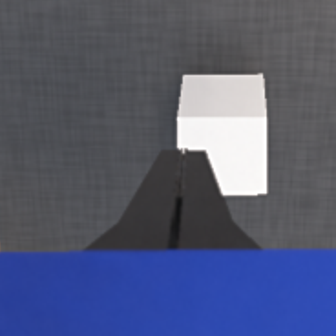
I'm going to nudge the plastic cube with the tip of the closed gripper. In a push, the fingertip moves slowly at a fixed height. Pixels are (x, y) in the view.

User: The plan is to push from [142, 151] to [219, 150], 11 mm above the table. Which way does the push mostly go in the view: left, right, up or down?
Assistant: right

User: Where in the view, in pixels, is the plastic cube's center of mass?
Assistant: [223, 132]

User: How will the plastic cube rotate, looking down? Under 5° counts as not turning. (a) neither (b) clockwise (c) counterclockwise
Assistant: c
